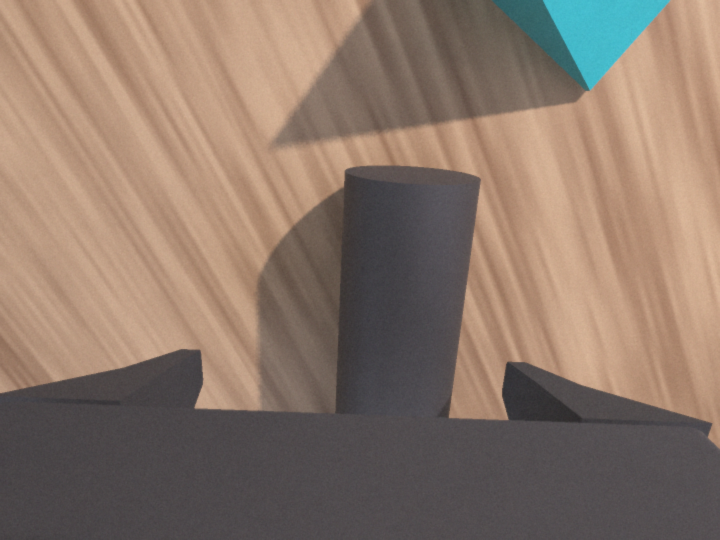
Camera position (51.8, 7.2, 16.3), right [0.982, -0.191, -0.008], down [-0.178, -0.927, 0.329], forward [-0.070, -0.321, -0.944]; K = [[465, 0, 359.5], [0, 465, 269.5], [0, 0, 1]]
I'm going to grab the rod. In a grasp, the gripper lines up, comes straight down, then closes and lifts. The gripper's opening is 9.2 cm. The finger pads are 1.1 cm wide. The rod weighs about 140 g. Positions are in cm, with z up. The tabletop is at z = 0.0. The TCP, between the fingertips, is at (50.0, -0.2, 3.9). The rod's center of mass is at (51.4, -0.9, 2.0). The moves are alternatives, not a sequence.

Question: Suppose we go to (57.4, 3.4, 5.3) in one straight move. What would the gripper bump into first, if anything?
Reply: Nothing

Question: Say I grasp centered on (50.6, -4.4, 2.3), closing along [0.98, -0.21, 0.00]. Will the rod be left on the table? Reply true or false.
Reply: false

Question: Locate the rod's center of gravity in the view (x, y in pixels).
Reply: (396, 353)

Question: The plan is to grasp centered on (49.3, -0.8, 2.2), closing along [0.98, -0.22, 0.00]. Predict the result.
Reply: It's held firmly, and lifts cleanly.

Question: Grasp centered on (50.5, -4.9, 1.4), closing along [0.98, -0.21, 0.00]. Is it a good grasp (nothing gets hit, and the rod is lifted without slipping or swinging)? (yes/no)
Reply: yes

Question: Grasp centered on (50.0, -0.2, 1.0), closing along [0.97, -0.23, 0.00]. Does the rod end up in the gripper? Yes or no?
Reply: Yes

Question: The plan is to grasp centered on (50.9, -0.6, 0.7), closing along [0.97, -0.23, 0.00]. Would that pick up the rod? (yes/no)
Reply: yes

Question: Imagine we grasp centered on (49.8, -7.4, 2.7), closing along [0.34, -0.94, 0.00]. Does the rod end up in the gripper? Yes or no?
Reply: No

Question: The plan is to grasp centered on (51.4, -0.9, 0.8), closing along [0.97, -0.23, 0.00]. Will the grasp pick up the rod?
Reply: Yes.
